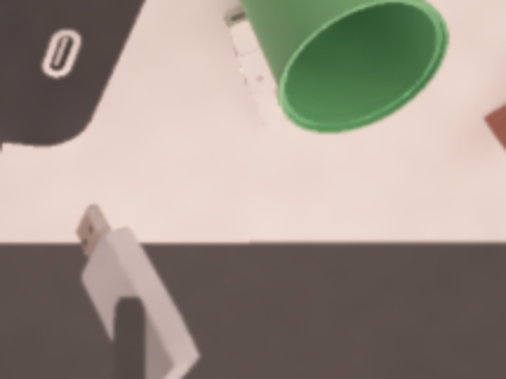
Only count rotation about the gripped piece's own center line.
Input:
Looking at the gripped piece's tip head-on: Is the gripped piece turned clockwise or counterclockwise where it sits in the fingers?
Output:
Counterclockwise
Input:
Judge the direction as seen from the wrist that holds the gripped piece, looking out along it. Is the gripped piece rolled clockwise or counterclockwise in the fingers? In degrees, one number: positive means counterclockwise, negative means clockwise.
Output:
-19
